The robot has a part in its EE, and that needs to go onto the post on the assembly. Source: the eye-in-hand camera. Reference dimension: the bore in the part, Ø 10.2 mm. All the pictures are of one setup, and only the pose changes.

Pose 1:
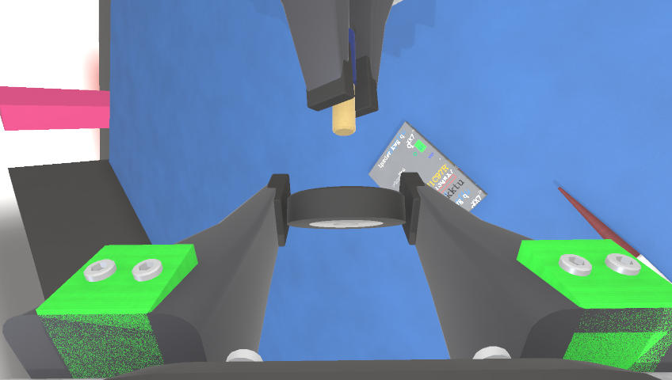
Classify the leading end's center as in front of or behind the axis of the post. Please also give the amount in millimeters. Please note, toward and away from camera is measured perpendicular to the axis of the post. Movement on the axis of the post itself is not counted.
0.0 mm
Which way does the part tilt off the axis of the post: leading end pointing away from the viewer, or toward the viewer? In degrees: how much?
0°

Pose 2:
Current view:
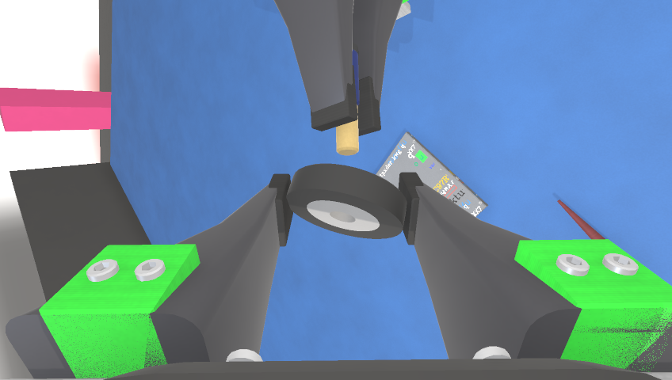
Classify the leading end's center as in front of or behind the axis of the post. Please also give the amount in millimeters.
in front, 4.7 mm
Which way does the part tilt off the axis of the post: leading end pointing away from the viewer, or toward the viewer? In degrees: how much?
away, 13°

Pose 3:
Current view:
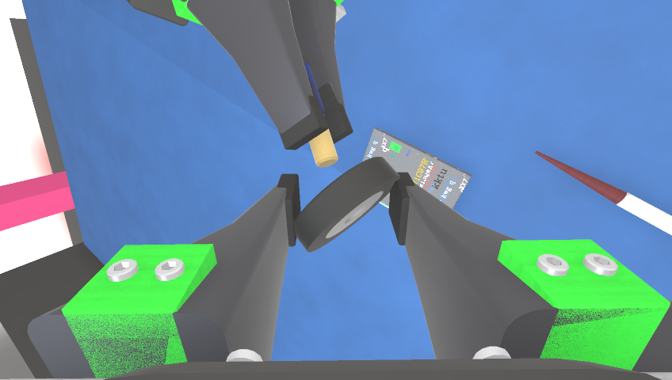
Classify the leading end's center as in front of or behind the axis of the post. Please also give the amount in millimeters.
in front, 1.9 mm
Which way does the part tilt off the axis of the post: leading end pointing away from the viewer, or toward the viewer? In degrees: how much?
away, 1°

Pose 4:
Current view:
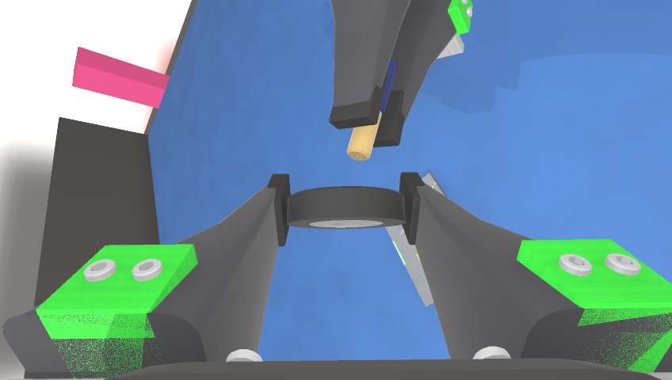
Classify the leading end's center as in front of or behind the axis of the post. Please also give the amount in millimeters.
behind, 4.1 mm
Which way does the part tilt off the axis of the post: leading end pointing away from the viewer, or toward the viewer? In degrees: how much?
toward, 6°

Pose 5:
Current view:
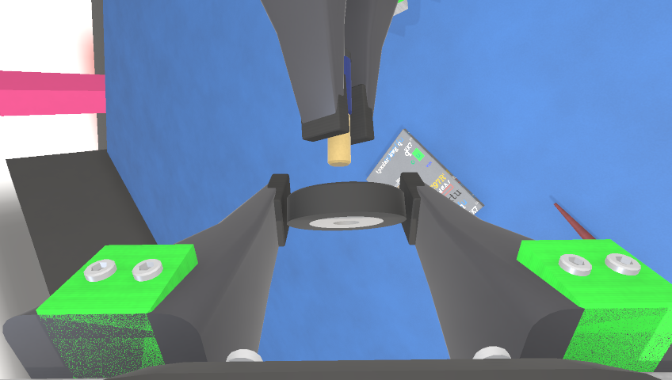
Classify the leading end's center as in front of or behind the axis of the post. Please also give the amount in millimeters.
in front, 3.1 mm
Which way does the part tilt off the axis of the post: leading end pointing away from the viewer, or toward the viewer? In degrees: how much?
away, 6°

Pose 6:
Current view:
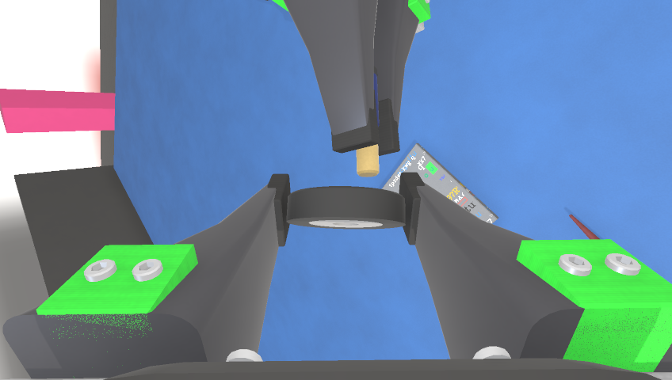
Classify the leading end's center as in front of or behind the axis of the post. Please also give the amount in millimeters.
in front, 8.9 mm

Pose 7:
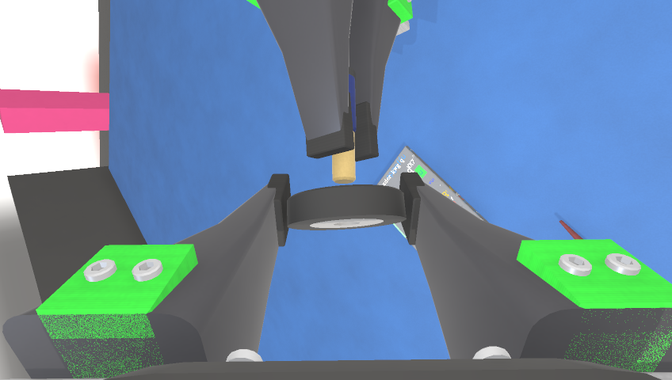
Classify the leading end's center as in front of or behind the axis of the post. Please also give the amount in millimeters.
in front, 2.9 mm
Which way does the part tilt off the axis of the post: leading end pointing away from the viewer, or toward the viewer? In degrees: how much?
away, 1°

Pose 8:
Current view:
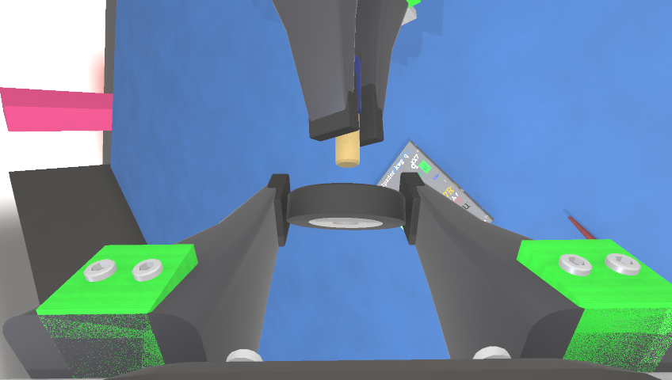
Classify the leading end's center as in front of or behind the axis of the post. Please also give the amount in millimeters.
behind, 3.4 mm
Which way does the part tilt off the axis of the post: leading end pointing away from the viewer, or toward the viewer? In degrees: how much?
away, 1°
